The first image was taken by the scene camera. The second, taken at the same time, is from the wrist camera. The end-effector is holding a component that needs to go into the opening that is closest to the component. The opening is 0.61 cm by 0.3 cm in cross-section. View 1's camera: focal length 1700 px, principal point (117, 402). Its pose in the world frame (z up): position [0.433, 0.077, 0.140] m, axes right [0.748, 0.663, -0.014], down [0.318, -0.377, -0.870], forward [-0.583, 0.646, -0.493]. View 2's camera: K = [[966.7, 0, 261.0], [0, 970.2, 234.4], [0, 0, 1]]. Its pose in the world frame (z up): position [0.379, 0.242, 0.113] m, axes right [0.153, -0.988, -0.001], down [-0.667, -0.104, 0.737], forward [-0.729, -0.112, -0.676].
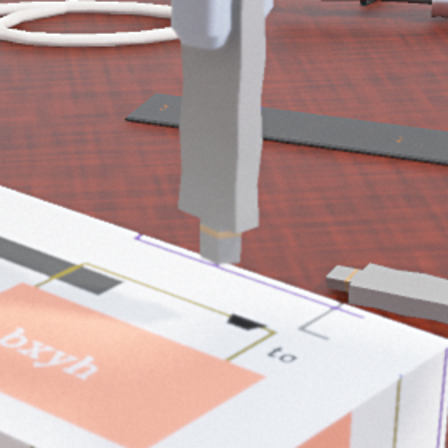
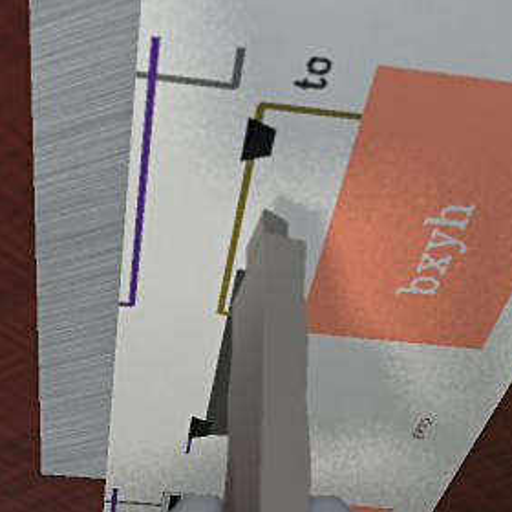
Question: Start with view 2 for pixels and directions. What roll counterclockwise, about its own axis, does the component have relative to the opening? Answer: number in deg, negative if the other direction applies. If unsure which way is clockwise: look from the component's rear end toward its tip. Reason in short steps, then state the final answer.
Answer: Across its tip, its midline runs from (255, 226) to (282, 232)
Matched to the opening, that would run from (254, 227) to (282, 230)
So it's rolled about 9° clockwise
Answer: -9
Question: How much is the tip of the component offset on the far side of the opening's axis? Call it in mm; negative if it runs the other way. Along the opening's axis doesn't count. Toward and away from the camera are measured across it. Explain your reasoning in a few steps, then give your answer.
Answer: View 2: tip at (268, 229), opening at (259, 141)
View 1: tip at (216, 258), opening at (243, 323)
Let g be the gap along the axis, d the offset away from view 2's camera, and s the offset to the right in view 2
s ≈ 0.9 mm
In view 2 it looks 8.4 mm out along the axis: 0.67 g + 0.74 d - 0.01 s = 8.4
In view 1 it looks -3.6 mm across the axis (right is positive): -0.88 d - 0.47 s = -3.6
Solving: g = 8.6 mm, d = 3.6 mm
Answer: 3.6
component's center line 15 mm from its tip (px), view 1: (219, 146)
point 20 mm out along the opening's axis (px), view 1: (247, 177)
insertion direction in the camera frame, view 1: [0.01, 0.87, 0.49]
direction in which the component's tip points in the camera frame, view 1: [0.00, 0.87, 0.49]
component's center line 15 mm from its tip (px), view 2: (266, 356)
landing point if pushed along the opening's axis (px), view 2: (268, 167)
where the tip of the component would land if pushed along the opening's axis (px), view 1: (215, 319)
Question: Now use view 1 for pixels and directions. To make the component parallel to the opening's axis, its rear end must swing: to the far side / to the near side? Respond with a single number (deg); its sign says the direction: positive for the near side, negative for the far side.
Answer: 1
